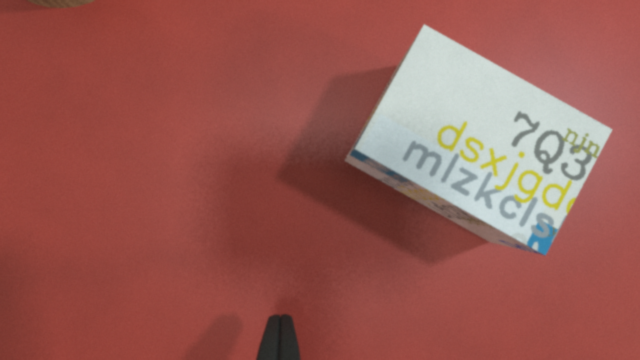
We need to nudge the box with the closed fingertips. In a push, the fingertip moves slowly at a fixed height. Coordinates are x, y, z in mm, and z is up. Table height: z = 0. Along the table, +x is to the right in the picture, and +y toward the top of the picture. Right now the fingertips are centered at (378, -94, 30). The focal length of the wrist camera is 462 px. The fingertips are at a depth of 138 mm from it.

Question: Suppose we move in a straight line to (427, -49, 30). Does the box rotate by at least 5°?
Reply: No

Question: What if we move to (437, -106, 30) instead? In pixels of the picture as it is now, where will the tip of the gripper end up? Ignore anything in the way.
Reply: (477, 359)
